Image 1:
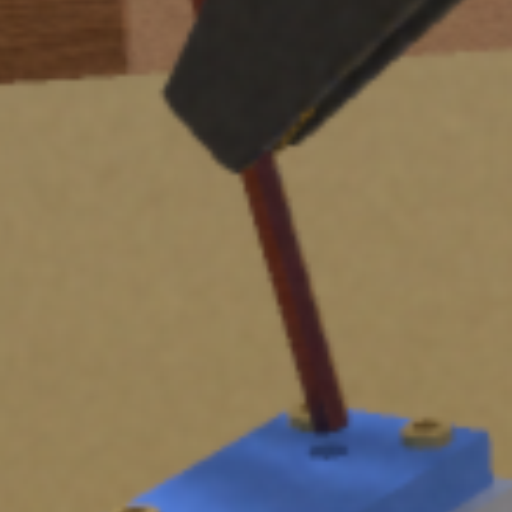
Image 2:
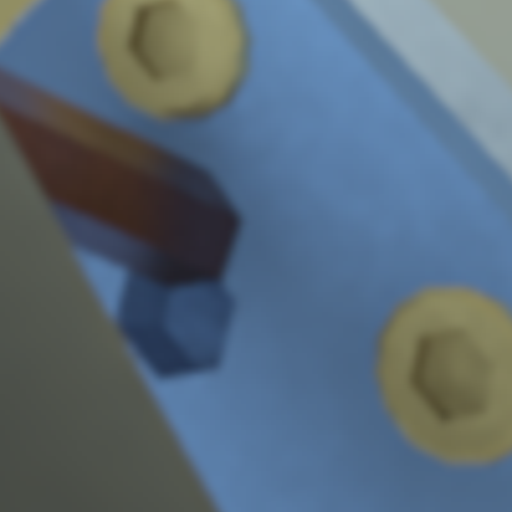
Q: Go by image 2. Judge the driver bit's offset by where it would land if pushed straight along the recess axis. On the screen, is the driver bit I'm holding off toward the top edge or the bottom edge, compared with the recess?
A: top
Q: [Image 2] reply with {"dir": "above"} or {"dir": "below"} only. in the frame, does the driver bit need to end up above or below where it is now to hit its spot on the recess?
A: {"dir": "below"}
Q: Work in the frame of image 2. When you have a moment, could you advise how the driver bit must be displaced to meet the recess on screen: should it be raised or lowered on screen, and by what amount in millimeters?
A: Lowered, 3.1 mm
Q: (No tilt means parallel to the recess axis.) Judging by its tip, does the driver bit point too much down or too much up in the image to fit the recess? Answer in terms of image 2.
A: down
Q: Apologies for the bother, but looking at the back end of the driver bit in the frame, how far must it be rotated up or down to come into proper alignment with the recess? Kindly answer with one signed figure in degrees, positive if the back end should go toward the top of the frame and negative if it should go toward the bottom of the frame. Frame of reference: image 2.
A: -11°
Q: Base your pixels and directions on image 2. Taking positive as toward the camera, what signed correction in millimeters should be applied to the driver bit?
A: -1.6 mm
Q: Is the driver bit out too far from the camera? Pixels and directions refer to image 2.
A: No
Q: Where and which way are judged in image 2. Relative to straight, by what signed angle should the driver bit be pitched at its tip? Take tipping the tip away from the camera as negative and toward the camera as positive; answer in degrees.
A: -9°
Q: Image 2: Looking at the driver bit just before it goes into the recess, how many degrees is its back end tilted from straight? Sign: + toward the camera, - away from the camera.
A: -9°
